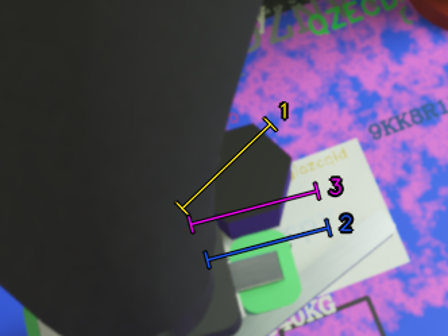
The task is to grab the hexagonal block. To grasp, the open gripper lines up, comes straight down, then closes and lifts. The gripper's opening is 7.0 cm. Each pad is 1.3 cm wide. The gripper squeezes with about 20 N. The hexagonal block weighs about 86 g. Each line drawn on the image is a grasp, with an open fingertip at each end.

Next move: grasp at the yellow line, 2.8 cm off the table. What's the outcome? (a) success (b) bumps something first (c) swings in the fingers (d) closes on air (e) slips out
a
